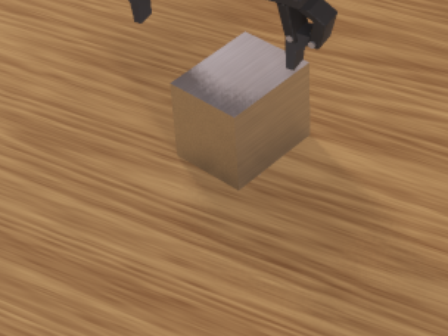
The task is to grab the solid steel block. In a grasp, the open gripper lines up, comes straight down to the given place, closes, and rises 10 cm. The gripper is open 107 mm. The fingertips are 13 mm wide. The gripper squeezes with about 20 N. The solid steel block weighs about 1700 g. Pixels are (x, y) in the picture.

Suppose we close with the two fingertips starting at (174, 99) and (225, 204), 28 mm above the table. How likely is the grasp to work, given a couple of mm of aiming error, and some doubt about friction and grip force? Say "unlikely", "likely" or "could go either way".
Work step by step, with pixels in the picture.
Way in: clear.
The fingers overlap it by 31 mm from their tips.
They meet a corner or a slope.
That's too steep for friction to hold.
Answer: unlikely
